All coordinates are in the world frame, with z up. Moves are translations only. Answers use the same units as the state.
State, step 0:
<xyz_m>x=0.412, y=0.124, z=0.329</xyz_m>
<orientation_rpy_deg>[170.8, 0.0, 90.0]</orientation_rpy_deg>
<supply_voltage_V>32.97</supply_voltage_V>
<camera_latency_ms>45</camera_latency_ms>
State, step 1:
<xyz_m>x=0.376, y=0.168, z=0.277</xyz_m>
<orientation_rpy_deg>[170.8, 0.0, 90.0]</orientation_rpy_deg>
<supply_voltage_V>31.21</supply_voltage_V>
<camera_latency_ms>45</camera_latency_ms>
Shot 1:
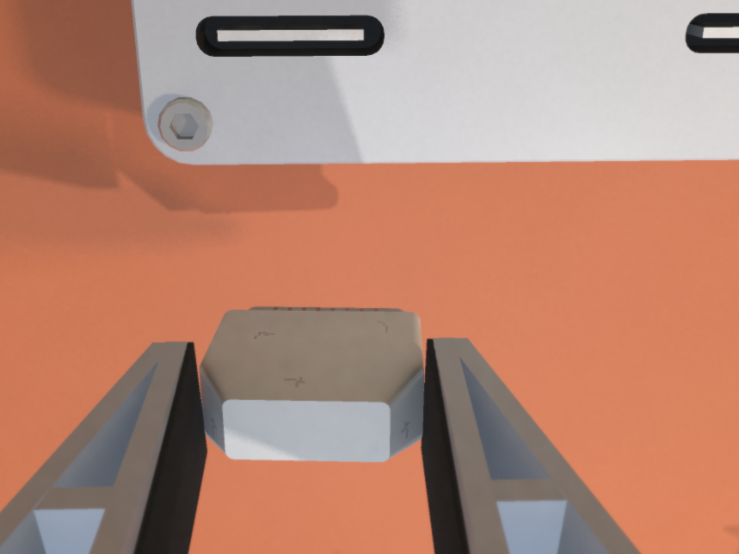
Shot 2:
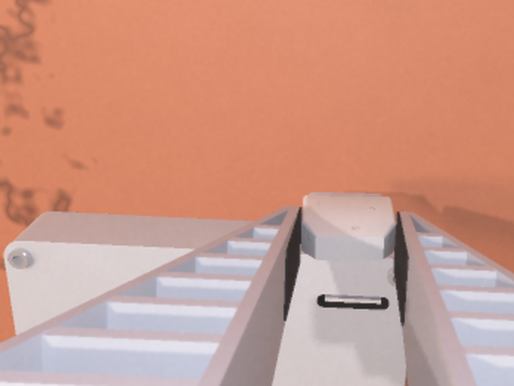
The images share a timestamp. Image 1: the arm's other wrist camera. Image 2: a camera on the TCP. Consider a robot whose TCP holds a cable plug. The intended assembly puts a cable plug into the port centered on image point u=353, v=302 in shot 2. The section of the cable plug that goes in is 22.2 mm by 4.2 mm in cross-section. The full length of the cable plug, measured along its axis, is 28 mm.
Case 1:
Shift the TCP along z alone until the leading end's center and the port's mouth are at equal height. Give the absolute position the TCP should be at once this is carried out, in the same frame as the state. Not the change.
x=0.376, y=0.168, z=0.274

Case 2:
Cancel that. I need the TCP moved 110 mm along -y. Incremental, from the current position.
x=0.000, y=-0.110, z=0.000

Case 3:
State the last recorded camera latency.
45 ms
